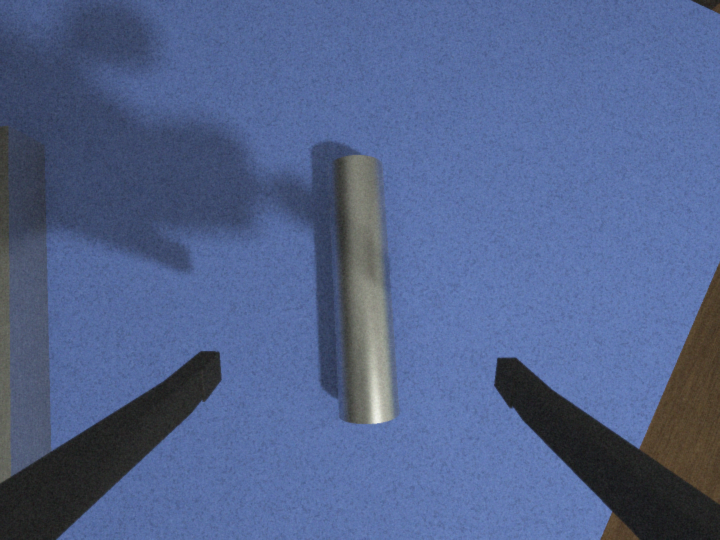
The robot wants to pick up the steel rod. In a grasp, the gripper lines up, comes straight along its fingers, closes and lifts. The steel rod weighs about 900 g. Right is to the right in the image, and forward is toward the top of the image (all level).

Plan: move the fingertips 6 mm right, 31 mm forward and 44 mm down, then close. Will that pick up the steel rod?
No
